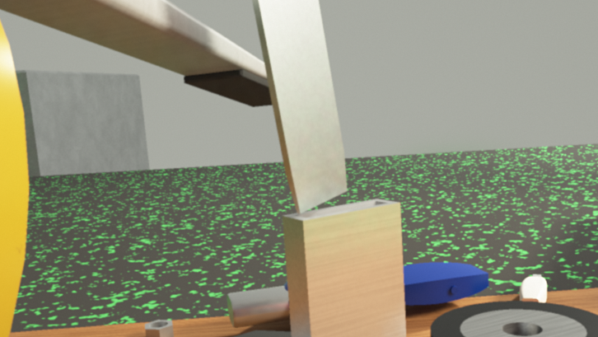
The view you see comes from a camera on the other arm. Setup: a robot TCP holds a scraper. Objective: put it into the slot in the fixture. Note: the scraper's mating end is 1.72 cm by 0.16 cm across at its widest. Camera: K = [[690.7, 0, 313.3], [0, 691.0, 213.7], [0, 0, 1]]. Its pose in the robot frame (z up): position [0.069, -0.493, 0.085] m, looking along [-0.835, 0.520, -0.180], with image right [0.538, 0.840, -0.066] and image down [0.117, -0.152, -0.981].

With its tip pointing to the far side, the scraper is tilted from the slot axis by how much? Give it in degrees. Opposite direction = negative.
4

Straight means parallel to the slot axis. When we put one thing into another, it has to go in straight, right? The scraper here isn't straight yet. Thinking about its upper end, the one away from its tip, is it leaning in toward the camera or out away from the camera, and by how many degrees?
In toward the camera, 4 degrees.

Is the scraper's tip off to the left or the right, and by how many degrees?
The right, 6°

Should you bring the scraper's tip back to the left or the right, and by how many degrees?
The left, 6°

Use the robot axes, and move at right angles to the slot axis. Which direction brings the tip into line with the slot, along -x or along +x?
+x

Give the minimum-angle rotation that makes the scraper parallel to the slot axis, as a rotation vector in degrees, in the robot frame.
[-7, 0, 0]

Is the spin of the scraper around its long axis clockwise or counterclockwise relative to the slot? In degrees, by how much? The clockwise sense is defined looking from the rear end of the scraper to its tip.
19° counterclockwise

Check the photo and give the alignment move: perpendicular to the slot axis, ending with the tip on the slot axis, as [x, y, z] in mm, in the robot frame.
[2.6, 2.7, 0.0]

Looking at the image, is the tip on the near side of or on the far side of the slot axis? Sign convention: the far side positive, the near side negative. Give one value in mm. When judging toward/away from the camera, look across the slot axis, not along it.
1

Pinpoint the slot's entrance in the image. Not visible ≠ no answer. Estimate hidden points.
(342, 209)

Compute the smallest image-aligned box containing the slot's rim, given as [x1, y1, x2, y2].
[300, 201, 382, 216]

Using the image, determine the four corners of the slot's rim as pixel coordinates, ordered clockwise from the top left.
(300, 215), (374, 201), (382, 203), (307, 216)

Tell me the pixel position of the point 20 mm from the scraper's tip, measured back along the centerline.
(305, 102)

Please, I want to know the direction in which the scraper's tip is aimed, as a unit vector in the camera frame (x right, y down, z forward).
[0.18, 0.95, 0.24]

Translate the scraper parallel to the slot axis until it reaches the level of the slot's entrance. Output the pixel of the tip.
(323, 209)

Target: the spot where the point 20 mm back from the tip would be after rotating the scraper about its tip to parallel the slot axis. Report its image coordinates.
(316, 100)

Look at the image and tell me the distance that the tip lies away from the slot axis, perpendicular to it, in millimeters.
4
